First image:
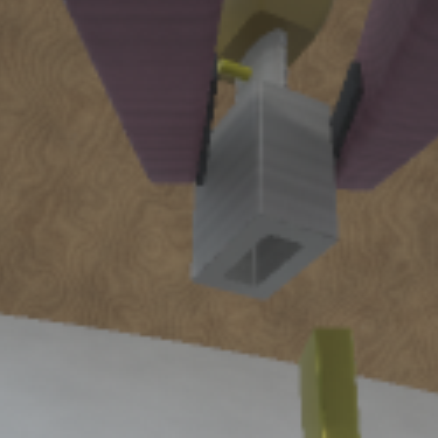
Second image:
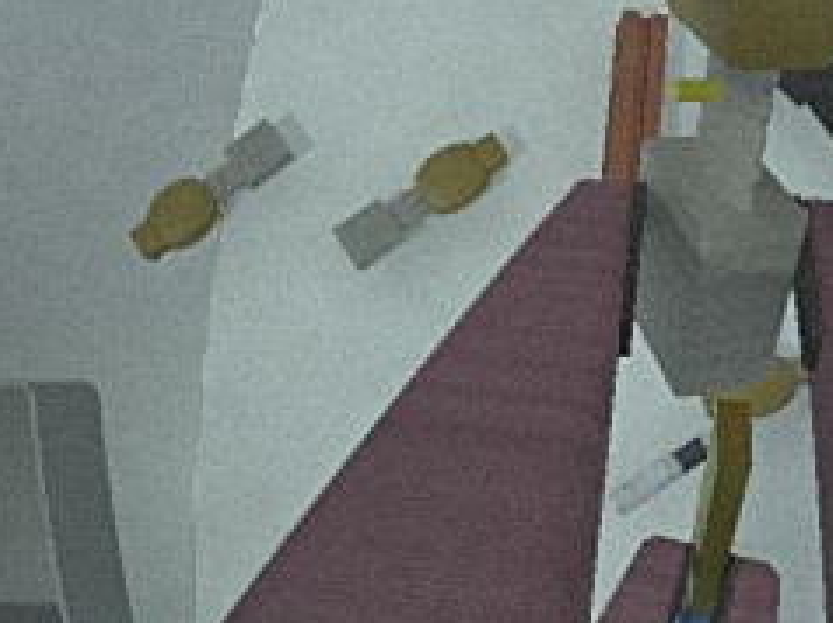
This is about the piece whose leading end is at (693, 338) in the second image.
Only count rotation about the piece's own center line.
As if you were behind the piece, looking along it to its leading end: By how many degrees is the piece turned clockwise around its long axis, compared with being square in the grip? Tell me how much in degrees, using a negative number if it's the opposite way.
-22

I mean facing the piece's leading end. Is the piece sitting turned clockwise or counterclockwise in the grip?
Clockwise
